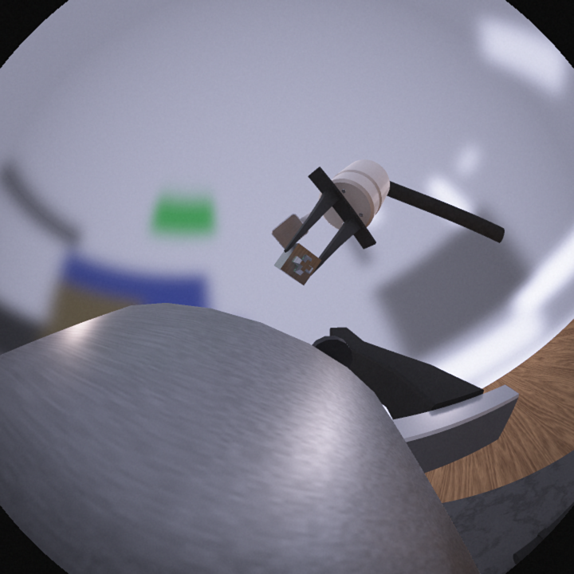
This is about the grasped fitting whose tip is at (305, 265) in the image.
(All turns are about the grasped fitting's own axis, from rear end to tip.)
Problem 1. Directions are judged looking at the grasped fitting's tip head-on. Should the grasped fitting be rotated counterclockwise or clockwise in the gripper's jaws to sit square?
Clockwise
